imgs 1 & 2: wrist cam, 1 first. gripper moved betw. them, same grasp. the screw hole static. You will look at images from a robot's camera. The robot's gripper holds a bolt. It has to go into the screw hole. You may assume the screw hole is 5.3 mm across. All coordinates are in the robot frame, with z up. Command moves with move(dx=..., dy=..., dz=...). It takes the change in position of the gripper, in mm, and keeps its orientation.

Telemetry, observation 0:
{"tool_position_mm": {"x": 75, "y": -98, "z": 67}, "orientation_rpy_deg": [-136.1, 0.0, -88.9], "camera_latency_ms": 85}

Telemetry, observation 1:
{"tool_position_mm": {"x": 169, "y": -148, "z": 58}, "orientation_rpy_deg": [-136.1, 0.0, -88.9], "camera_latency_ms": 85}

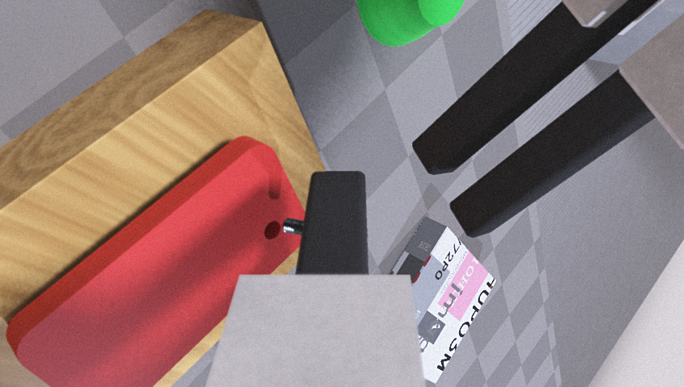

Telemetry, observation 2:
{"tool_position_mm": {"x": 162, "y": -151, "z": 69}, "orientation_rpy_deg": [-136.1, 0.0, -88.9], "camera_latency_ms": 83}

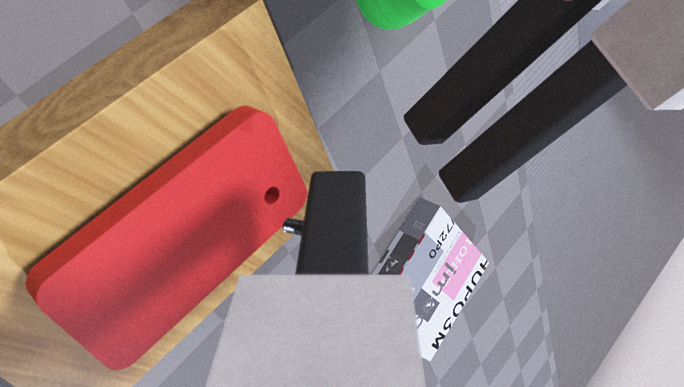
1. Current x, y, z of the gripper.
{"x": 162, "y": -151, "z": 69}
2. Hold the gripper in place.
move(dx=0, dy=0, dz=0)
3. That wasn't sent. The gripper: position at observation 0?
{"x": 75, "y": -98, "z": 67}
